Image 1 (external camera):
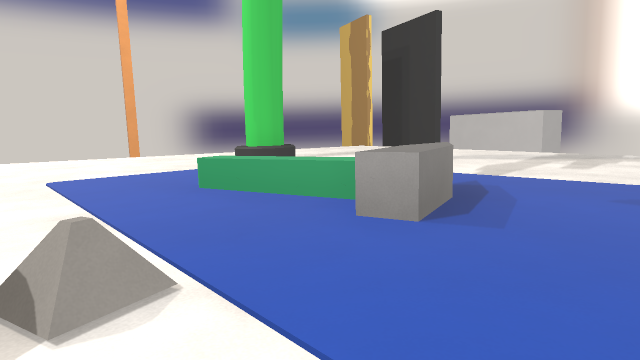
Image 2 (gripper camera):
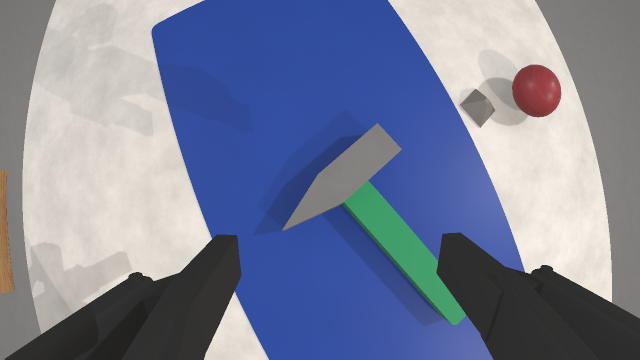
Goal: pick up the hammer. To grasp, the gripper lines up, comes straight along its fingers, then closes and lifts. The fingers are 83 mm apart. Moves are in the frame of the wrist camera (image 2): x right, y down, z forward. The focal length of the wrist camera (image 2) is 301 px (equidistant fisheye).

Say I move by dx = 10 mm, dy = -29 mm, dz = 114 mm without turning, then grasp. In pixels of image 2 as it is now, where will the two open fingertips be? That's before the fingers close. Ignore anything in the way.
(290, 182) and (397, 182)

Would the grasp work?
No.

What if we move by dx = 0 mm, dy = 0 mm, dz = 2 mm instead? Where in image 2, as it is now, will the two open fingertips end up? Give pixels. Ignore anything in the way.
(240, 255) and (437, 253)

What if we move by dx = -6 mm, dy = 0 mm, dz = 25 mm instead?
(240, 243) and (408, 243)
